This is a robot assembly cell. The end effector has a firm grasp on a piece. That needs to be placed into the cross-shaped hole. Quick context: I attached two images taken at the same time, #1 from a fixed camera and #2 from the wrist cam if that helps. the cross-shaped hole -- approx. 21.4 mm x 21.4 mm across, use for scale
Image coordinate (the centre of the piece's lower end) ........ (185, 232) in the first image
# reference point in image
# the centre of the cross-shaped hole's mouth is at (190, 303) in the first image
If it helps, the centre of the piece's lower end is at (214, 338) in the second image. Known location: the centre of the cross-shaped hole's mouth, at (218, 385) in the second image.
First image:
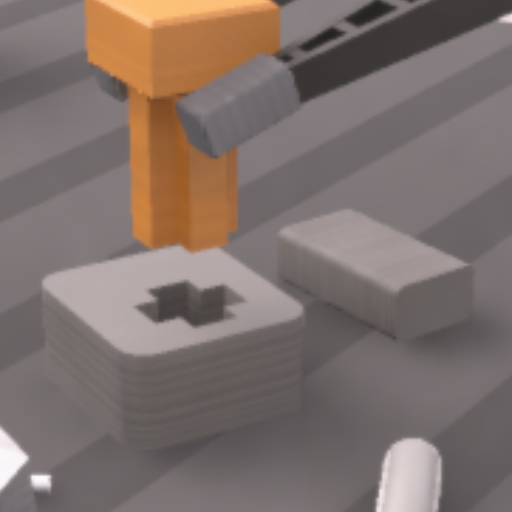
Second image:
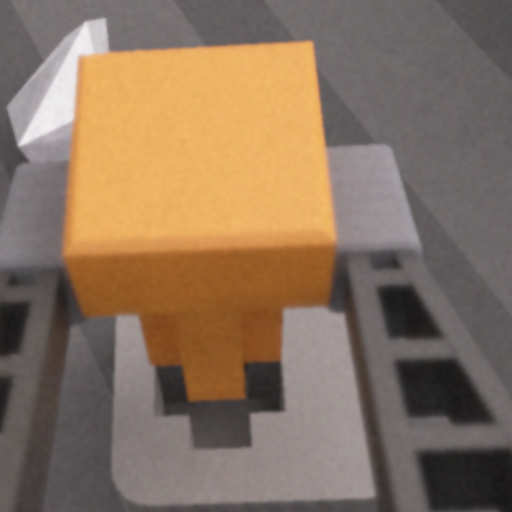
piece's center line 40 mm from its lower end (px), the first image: (181, 41)
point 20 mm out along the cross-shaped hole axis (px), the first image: (189, 213)
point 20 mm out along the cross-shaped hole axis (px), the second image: (213, 330)
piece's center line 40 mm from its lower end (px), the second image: (200, 185)
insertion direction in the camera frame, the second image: [0.06, 0.56, 0.83]
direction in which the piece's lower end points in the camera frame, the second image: [0.06, 0.56, 0.83]
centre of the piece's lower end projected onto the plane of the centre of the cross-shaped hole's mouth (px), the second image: (218, 380)
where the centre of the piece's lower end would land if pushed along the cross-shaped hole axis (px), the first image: (187, 304)

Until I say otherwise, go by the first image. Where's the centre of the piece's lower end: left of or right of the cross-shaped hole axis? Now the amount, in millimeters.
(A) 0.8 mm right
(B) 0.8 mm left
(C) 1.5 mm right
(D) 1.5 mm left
B

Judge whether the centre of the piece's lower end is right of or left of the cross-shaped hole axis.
left
